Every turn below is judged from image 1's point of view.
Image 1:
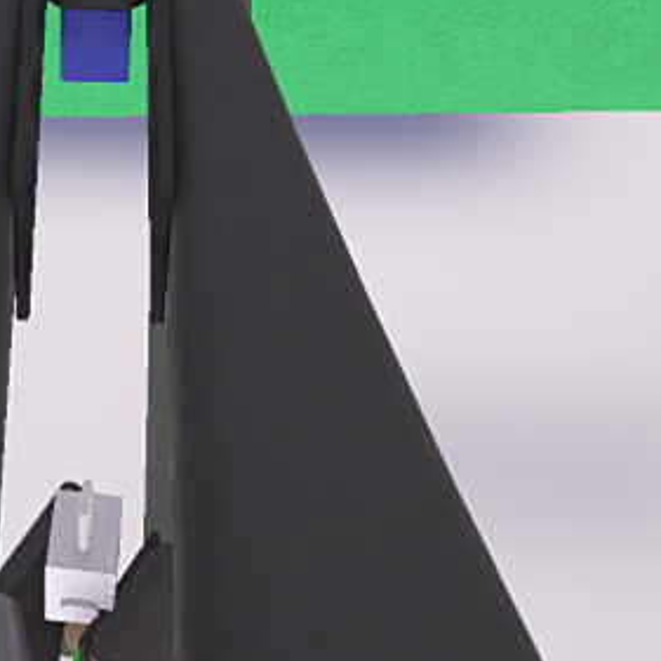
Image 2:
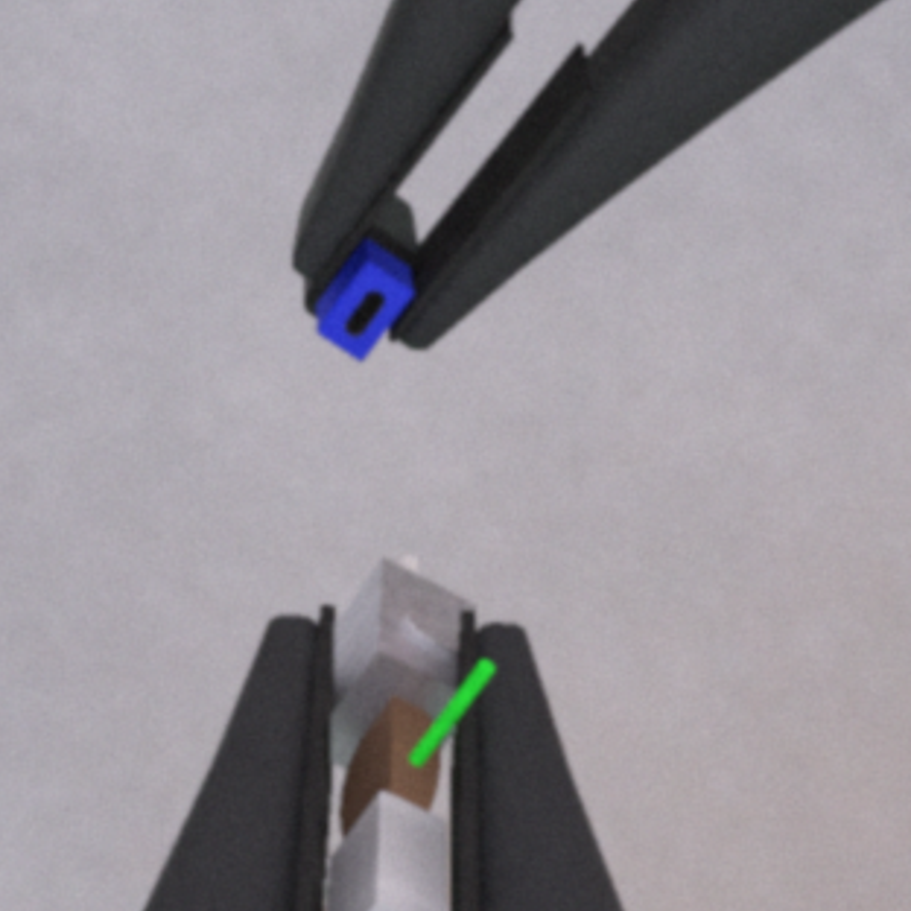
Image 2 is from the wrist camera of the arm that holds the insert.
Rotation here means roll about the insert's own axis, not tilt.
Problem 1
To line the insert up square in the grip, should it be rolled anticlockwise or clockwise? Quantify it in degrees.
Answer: 29° clockwise
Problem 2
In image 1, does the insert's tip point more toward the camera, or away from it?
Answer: Toward
